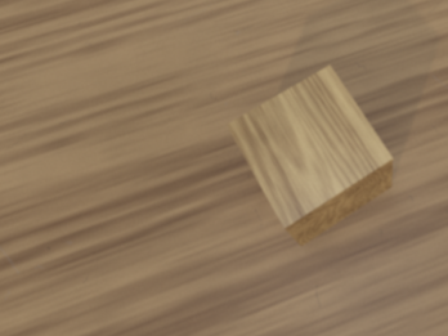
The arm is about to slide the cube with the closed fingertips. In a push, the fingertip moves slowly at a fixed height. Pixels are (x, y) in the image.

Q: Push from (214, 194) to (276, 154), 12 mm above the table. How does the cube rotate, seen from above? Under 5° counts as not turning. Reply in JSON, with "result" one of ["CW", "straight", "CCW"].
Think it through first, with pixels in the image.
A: In the image, it goes mostly right.
The center of mass is at (315, 158). Projected to the push's height, it's at (318, 166).
The push's line passes above the center of mass.
Pushing right, above the center of mass, turns it clockwise.
Answer: {"result": "CW"}
